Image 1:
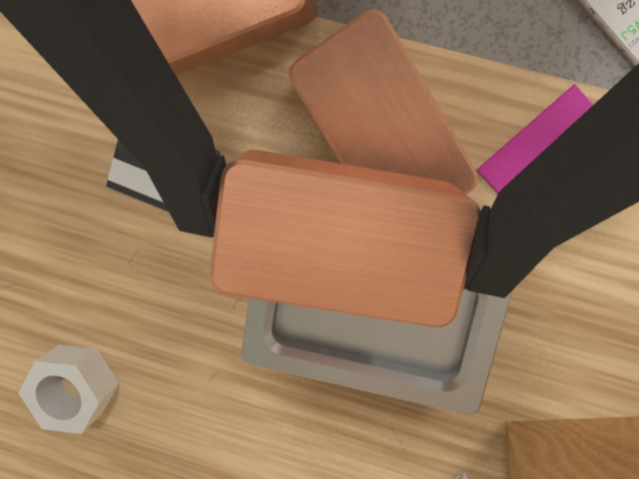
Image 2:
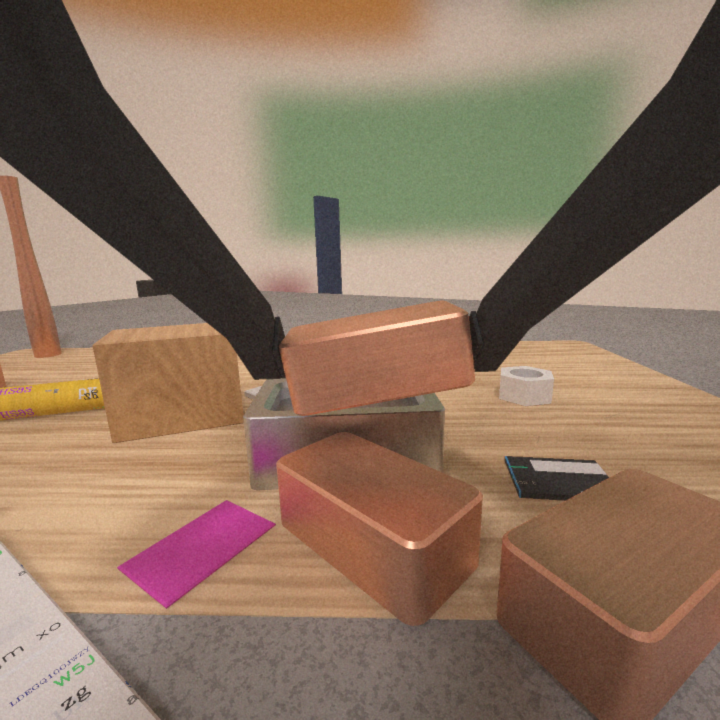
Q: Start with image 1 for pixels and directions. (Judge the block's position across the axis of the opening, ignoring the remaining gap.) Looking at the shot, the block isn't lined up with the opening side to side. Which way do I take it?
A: Right
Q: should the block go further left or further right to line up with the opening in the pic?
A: further right
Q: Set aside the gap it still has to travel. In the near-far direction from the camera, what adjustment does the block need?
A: Move it farther from the camera.
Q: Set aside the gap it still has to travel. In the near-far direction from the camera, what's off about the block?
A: It's too near the camera.
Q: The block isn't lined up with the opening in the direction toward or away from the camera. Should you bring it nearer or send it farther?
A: Farther
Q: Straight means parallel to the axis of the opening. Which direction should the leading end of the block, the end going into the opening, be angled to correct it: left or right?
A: right
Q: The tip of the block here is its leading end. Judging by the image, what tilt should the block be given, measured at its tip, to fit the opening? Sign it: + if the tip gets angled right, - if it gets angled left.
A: 8°
